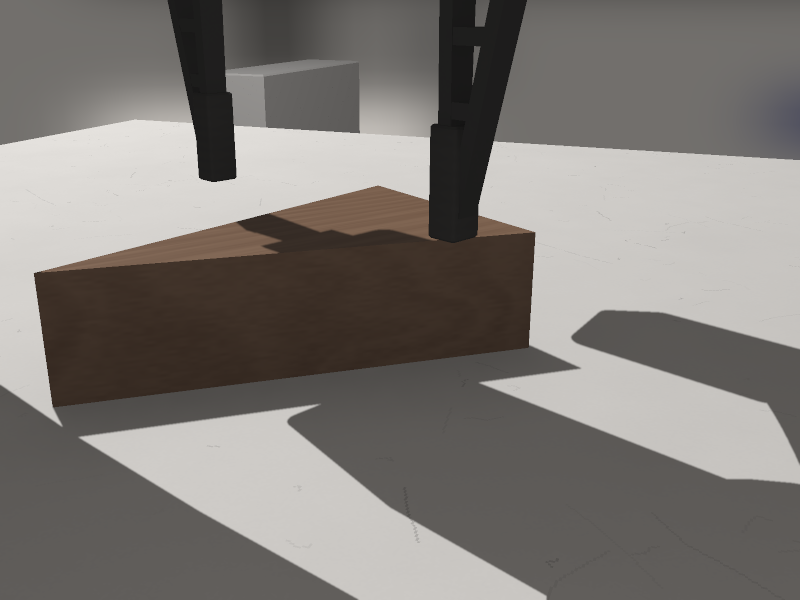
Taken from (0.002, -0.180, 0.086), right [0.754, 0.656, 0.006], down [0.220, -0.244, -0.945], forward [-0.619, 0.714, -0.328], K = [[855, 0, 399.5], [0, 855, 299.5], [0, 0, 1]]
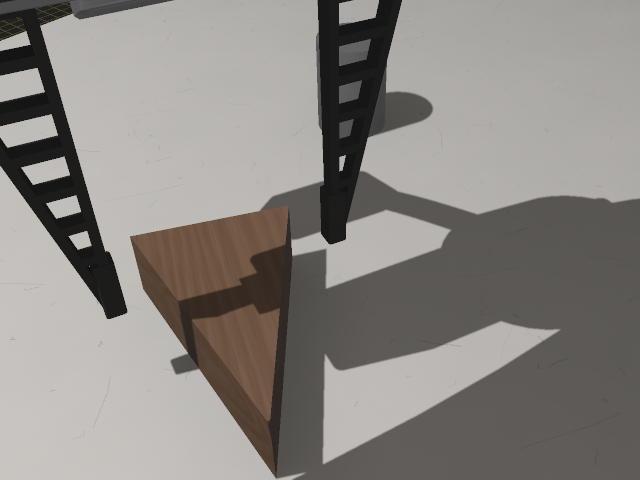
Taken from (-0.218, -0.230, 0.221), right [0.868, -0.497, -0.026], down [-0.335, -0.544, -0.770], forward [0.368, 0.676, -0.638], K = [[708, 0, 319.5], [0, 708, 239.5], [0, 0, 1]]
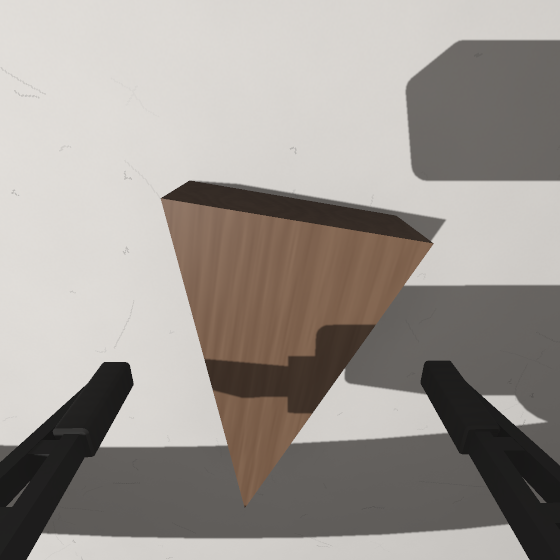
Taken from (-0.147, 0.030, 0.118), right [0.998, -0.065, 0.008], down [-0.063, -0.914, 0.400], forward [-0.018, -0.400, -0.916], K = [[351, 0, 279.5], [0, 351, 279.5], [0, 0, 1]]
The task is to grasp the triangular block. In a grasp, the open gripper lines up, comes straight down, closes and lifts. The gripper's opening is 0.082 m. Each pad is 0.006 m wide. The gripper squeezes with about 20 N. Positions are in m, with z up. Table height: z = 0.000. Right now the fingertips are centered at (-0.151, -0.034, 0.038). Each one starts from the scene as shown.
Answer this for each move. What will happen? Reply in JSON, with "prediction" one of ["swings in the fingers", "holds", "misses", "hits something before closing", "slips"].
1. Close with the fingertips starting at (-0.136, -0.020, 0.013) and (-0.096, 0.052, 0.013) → {"prediction": "hits something before closing"}
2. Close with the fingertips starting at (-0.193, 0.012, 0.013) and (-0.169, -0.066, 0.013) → {"prediction": "hits something before closing"}
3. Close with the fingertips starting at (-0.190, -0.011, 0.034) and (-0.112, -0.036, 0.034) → {"prediction": "misses"}
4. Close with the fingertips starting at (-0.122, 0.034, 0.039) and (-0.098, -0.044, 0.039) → {"prediction": "misses"}
